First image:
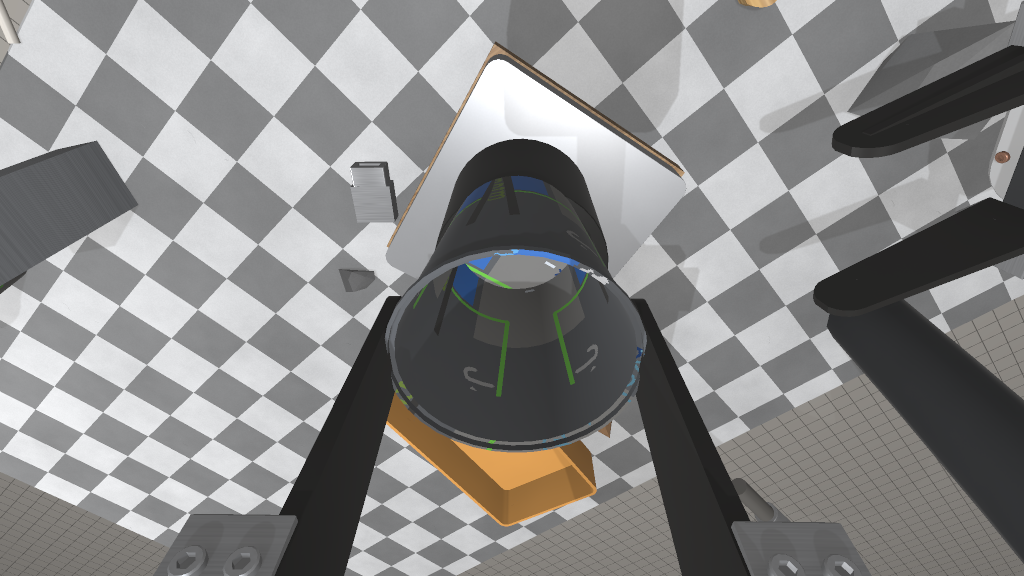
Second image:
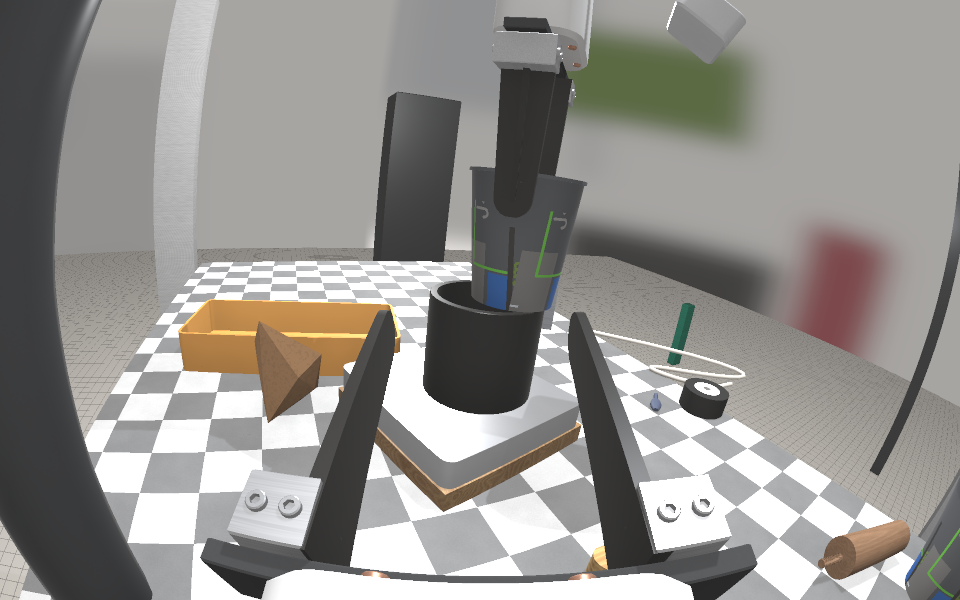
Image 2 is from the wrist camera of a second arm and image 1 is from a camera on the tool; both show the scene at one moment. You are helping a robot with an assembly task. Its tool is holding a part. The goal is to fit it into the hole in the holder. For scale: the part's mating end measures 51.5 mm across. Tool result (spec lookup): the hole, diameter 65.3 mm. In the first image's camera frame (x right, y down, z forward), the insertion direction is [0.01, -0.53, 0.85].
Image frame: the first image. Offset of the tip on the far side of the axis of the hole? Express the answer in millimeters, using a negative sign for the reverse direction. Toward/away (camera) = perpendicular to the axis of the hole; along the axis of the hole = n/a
-15.1
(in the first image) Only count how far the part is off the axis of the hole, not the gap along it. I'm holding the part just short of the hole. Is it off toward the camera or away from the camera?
It's off toward the camera.
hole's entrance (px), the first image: (520, 268)
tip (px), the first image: (516, 236)
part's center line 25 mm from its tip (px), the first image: (516, 266)
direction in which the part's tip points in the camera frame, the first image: [0.01, -0.53, 0.85]
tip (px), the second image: (511, 298)
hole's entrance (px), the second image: (488, 295)
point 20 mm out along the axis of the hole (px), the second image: (491, 264)
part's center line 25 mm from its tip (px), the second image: (517, 260)
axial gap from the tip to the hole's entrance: 0.1 mm
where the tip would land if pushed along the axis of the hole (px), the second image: (511, 299)
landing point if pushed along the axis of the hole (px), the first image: (516, 236)
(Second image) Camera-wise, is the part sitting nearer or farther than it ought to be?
nearer
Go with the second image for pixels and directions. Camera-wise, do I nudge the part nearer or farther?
farther
